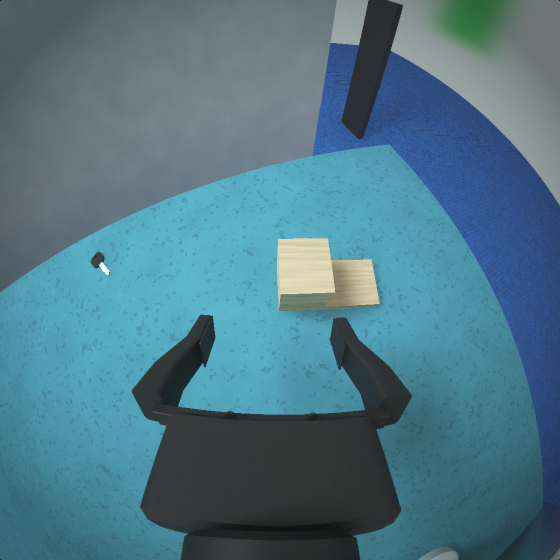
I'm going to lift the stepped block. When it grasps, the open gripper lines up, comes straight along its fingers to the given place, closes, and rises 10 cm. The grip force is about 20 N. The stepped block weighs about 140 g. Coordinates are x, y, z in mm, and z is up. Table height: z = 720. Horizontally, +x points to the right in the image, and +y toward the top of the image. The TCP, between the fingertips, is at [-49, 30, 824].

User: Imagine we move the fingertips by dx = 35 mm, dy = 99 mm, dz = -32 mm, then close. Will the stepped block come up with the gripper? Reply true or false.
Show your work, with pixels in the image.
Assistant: Open fingertips: [267, 232] and [350, 235]
Their height above the table: 72 mm
Way in: clear.
Between the pads: nothing. They close 5 mm to the side of it.
Answer: false

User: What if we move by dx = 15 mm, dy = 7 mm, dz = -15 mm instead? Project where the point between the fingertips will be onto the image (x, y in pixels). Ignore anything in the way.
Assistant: [292, 323]

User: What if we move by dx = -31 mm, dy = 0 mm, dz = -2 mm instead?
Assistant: [229, 328]

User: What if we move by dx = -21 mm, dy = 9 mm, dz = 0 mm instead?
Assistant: [242, 316]

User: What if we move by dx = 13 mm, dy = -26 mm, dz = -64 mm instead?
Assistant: [286, 368]

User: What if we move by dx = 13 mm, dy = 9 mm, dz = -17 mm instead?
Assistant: [289, 321]

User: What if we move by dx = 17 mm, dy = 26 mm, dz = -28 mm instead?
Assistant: [293, 304]

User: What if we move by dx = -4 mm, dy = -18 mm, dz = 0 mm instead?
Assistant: [266, 354]

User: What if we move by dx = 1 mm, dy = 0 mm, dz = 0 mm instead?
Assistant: [275, 328]
